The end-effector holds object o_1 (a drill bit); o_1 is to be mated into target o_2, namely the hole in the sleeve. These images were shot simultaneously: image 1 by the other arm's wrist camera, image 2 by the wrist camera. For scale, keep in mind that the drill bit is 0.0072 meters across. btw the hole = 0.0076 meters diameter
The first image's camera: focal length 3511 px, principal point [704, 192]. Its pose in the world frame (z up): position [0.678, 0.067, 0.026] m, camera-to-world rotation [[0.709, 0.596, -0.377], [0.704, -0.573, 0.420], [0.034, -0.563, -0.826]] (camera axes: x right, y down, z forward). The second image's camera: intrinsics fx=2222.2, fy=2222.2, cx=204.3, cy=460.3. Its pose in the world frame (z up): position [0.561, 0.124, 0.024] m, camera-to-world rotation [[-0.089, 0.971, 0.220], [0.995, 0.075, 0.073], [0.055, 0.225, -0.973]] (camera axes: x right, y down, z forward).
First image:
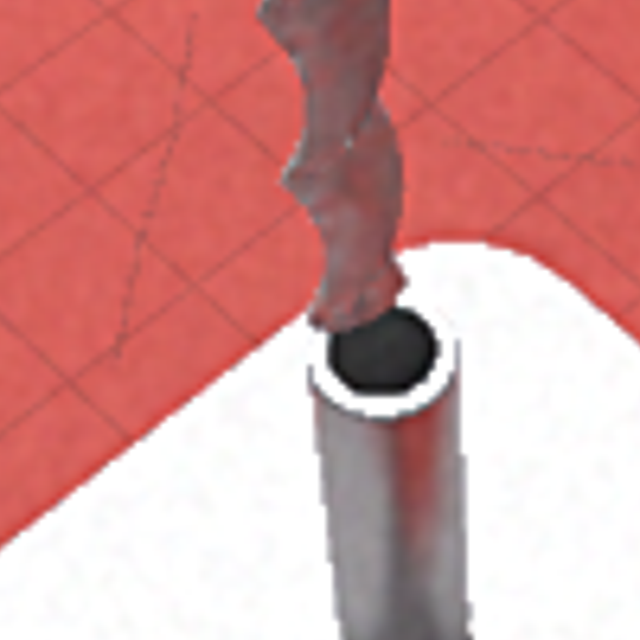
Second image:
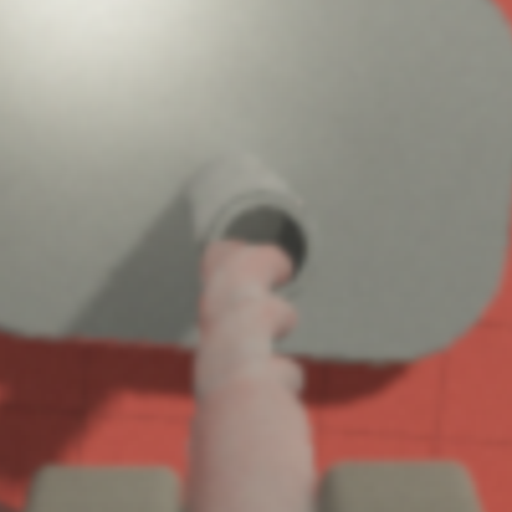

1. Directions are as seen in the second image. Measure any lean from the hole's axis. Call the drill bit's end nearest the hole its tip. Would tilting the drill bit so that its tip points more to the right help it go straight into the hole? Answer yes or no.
no
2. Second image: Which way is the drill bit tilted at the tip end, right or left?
Right
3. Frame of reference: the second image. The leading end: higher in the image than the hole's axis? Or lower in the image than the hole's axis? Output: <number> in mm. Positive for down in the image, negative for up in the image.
+0.1
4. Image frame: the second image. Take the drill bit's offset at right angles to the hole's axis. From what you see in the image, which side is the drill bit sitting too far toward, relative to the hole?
The left
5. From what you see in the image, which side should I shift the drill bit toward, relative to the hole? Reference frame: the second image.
The right
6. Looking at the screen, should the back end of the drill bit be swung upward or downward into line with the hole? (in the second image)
upward
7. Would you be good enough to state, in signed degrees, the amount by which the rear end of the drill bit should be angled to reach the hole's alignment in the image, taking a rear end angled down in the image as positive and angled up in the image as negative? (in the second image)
-3.5°
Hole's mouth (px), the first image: [382, 350]
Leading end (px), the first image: [355, 300]
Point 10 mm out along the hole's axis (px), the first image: [375, 265]
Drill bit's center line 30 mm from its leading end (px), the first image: [327, 47]
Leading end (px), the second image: [246, 264]
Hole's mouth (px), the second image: [263, 249]
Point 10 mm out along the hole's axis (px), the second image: [272, 265]
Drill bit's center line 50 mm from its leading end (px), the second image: [249, 429]
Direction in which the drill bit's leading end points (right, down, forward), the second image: [0.01, -0.28, 0.96]
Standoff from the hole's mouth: 8.5 mm
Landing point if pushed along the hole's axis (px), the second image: [239, 251]
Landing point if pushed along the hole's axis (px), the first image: [362, 372]
